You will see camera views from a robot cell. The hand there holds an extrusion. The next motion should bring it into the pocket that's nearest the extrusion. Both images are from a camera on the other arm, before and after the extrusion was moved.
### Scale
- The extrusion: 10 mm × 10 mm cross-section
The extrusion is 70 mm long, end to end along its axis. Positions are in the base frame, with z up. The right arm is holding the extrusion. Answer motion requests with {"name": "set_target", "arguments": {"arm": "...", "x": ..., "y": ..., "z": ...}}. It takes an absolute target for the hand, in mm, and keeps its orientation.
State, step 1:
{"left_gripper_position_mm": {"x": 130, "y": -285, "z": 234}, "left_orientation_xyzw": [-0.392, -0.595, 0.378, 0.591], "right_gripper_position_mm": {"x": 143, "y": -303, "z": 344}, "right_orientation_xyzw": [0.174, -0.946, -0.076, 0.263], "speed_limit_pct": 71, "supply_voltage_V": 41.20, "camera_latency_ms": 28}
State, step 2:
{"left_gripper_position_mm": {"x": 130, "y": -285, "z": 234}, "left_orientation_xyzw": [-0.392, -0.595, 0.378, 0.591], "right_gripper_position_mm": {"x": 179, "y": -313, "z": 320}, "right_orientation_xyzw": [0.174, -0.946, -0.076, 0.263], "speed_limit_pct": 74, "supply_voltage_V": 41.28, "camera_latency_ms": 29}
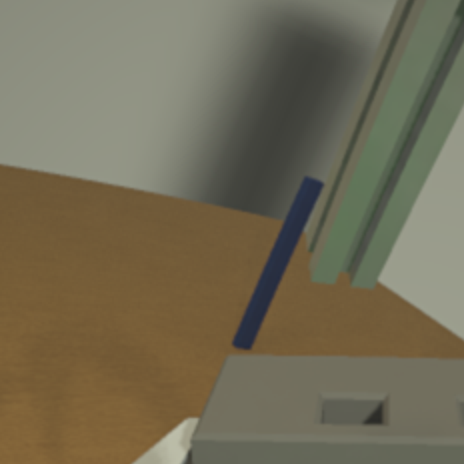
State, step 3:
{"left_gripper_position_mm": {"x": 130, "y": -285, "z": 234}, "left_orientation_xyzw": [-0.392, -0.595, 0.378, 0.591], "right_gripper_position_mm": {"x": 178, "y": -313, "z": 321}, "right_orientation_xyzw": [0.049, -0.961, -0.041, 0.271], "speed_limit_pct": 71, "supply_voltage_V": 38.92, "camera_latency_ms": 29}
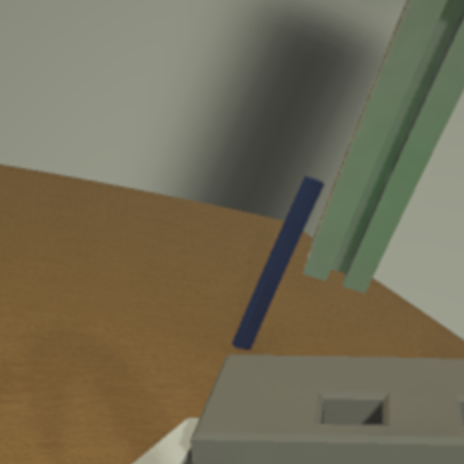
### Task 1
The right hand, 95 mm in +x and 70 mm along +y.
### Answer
{"name": "set_target", "arguments": {"arm": "right", "x": 273, "y": -243, "z": 321}}

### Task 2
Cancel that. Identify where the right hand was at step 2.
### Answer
{"x": 179, "y": -313, "z": 320}
